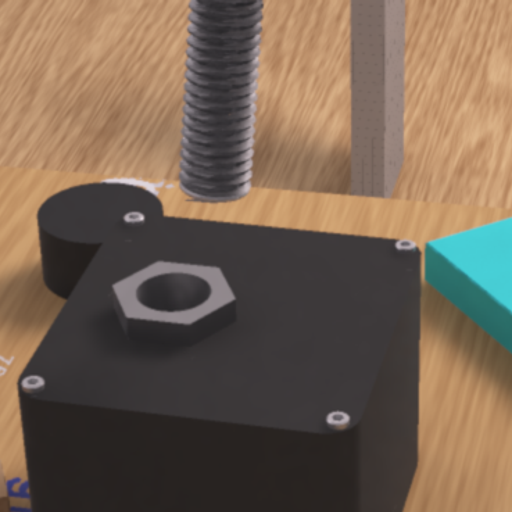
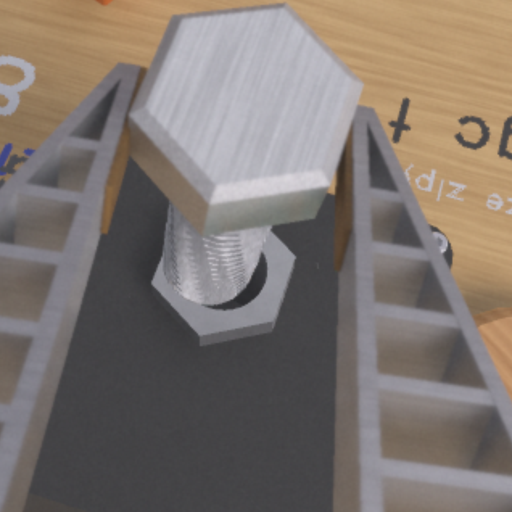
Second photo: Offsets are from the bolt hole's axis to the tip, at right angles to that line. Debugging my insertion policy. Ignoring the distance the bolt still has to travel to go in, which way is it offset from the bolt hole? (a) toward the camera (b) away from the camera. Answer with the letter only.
a
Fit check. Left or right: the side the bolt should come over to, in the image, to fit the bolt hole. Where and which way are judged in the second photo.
Right
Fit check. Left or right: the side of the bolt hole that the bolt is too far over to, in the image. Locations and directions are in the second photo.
Left
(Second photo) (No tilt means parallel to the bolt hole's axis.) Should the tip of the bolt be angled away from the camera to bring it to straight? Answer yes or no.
no
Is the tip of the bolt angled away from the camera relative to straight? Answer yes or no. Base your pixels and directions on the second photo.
yes
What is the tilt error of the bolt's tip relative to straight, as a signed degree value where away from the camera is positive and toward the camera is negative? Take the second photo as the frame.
+6°
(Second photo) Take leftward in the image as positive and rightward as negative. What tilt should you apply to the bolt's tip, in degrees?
-4°
